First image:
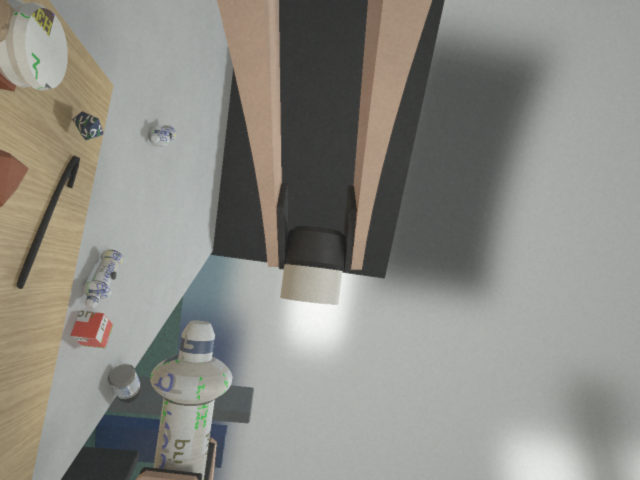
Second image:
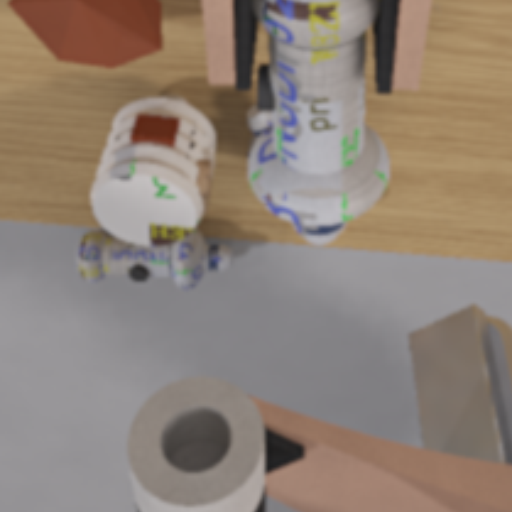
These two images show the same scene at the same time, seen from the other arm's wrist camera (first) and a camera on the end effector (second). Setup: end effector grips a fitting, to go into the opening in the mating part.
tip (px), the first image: [200, 322]
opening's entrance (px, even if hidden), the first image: [309, 300]
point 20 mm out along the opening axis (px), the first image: [302, 361]
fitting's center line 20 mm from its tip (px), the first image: [190, 393]
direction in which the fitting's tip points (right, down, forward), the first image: [0.12, -0.99, 0.06]
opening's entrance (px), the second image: [196, 438]
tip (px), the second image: [319, 231]
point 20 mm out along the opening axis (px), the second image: [189, 357]
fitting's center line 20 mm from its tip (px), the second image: [318, 144]
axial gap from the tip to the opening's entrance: 8.6 mm
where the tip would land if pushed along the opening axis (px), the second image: [318, 264]
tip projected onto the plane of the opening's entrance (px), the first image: [204, 292]
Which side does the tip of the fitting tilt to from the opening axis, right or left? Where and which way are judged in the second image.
right
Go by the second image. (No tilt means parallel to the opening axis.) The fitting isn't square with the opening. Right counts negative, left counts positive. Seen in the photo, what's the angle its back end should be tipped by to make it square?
-2.0°
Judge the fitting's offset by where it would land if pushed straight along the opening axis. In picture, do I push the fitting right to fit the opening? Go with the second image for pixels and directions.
No
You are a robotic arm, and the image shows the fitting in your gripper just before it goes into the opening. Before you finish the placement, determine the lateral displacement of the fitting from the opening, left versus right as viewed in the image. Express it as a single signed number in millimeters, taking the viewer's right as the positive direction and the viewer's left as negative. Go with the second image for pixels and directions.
+19.4 mm
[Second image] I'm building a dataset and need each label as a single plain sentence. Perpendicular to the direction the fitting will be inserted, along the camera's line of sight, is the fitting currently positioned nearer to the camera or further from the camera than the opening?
It is positioned further from the camera.
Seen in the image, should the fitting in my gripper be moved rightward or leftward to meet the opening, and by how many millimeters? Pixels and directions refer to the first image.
Rightward, 32.1 mm
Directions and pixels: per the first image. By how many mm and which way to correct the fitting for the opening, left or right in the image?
32.1 mm right
